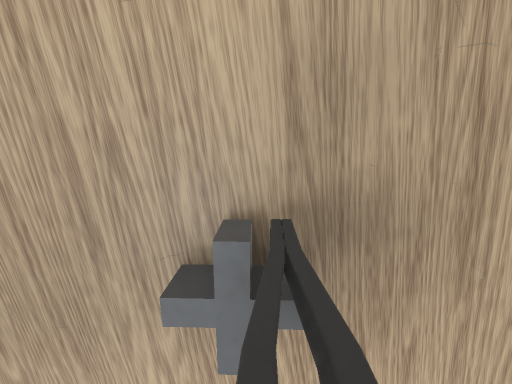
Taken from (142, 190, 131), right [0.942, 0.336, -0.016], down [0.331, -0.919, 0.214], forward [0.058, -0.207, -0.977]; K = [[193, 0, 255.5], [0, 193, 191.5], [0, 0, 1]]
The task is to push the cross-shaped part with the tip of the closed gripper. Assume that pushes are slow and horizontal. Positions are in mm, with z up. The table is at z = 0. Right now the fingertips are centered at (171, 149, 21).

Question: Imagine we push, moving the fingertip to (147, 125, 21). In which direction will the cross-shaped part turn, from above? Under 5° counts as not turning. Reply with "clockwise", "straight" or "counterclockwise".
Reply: counterclockwise

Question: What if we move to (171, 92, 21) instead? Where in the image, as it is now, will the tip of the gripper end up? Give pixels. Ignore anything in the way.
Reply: (249, 305)

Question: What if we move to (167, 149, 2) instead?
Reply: (272, 217)

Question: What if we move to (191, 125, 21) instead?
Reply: (296, 274)
